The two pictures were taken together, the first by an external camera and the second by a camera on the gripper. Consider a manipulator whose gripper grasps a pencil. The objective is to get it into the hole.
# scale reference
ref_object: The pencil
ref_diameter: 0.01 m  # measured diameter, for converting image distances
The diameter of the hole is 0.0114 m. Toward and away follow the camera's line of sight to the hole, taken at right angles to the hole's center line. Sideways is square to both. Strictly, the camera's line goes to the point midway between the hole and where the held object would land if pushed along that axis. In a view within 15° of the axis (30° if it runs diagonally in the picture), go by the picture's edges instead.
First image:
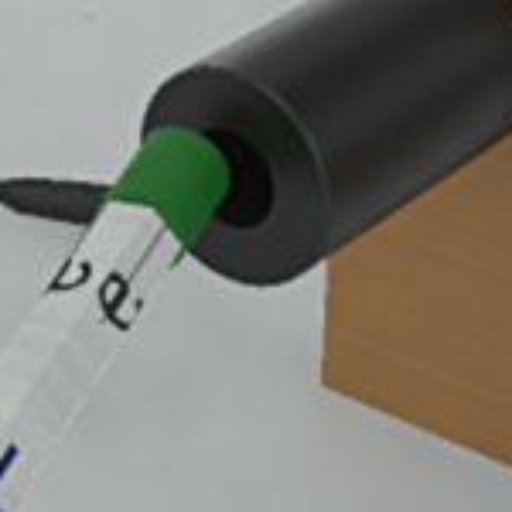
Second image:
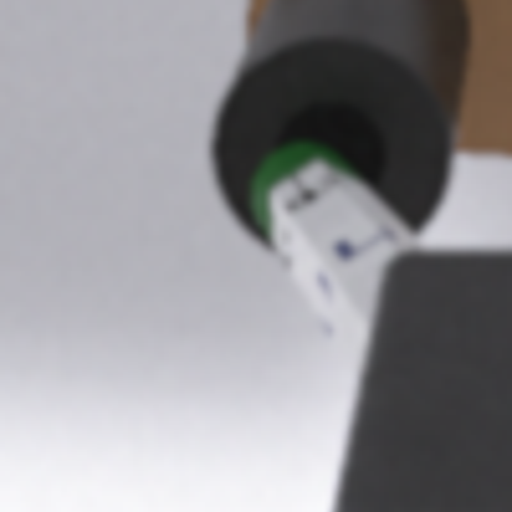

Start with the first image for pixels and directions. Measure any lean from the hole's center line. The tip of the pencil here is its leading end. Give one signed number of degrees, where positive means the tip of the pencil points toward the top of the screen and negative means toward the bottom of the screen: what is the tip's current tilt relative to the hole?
18
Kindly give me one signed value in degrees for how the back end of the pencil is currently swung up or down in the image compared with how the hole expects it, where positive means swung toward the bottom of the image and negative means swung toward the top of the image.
+18°
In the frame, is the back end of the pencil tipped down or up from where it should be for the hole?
down
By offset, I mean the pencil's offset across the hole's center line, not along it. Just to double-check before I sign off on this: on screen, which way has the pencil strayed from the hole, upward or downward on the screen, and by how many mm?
Upward, 3.9 mm
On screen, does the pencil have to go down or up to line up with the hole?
Down
